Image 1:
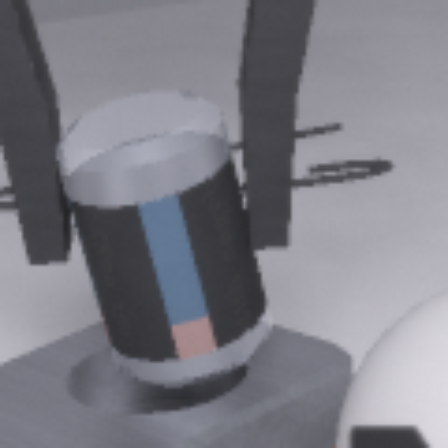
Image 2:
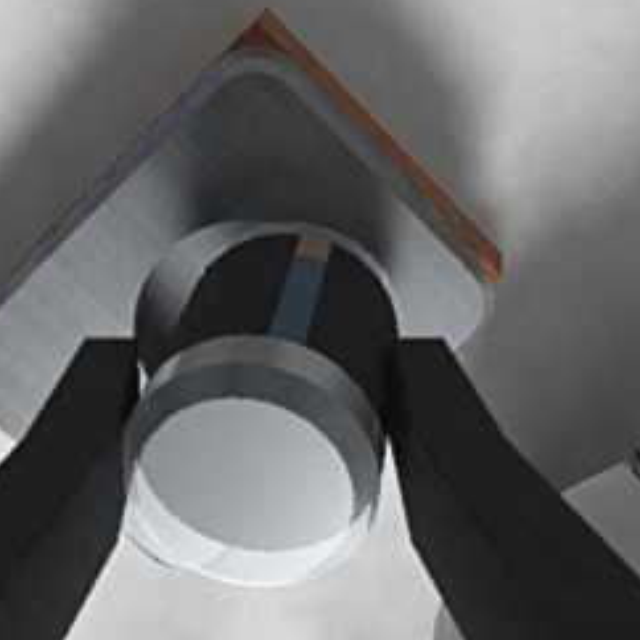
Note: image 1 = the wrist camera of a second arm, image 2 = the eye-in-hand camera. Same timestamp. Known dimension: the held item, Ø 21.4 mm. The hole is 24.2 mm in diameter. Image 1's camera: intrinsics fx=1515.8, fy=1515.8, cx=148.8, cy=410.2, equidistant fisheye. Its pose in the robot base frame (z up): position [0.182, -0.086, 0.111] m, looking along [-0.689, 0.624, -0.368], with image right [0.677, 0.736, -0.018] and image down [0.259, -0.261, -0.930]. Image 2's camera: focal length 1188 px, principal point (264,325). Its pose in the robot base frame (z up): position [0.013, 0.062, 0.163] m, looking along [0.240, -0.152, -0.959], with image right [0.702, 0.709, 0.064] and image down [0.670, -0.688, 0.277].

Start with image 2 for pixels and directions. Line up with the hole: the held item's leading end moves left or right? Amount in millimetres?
Left, 5.3 mm
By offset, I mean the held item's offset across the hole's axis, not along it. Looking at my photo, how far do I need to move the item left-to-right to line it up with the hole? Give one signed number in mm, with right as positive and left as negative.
-5.3 mm
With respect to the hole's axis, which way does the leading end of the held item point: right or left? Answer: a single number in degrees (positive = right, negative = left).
8
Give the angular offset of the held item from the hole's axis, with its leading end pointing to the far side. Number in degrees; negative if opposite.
-6
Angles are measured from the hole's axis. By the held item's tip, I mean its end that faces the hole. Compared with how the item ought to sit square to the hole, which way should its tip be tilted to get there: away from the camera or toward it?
Away from the camera
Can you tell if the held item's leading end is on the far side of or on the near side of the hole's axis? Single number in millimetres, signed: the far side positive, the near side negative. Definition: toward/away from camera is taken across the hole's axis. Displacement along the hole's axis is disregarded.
-2.9
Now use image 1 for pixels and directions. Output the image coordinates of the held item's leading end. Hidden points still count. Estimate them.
(195,350)
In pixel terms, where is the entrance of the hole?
(156,373)
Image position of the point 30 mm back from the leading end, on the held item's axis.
(141,145)
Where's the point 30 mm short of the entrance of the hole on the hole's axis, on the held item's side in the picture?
(134,155)
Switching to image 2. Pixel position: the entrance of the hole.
(247,330)
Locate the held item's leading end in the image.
(297,310)
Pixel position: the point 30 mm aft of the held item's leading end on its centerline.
(251,467)
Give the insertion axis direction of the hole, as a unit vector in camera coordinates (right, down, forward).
[0.01, -0.35, 0.94]
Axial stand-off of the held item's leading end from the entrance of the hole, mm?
1.7 mm
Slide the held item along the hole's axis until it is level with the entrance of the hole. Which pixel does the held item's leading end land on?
(297,305)
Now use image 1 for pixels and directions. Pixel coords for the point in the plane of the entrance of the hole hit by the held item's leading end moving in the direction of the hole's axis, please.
(196,361)
